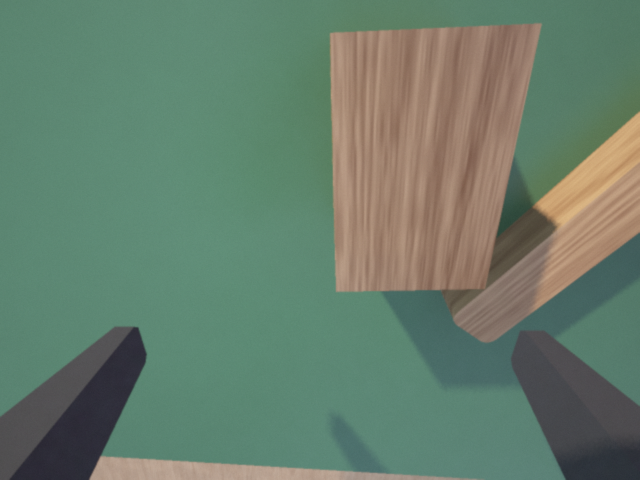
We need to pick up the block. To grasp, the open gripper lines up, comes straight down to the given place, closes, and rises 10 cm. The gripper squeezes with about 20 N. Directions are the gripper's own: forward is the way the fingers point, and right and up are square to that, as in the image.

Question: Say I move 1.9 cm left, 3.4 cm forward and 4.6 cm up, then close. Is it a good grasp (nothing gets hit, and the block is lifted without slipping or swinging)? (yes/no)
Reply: no

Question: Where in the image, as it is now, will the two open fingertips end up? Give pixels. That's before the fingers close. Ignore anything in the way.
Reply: (95, 152) and (441, 152)

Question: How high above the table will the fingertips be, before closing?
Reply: 2.1 cm

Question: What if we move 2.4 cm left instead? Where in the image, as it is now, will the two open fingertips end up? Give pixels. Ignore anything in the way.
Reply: (62, 340) and (431, 343)

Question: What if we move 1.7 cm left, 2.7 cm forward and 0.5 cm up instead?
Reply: (125, 274) and (432, 276)

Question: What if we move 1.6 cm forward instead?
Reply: (164, 305) and (493, 308)

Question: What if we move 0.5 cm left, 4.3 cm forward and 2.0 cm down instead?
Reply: (186, 302) and (444, 305)
